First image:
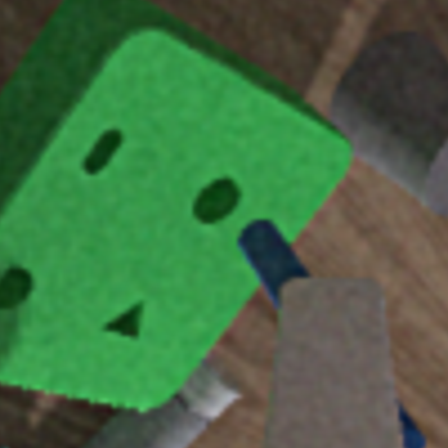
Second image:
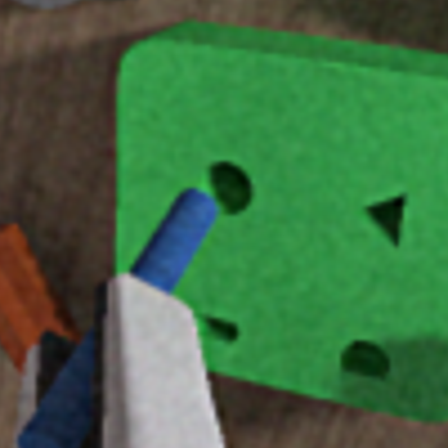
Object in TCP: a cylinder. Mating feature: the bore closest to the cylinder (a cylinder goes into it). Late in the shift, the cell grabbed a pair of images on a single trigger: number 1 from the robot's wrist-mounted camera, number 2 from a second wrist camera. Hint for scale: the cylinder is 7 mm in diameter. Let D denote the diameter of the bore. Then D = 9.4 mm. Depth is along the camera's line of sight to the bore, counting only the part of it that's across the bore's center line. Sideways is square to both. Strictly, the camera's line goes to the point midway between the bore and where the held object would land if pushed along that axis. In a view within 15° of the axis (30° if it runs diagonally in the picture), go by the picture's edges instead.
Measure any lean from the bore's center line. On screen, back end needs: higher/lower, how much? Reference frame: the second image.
Higher, 16°
